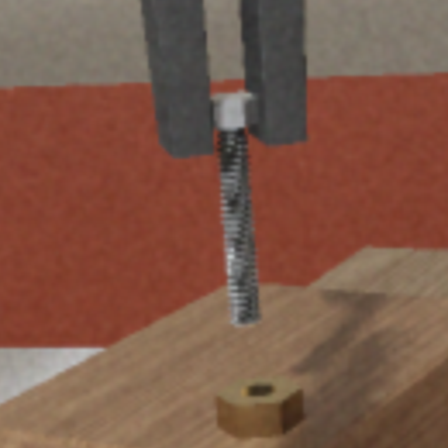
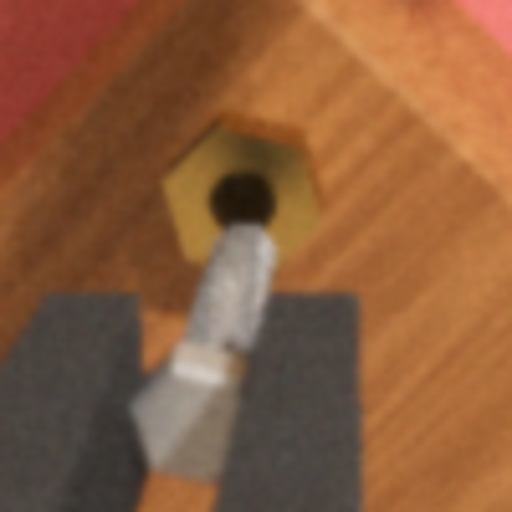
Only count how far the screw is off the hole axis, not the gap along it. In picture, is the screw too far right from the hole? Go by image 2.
Yes
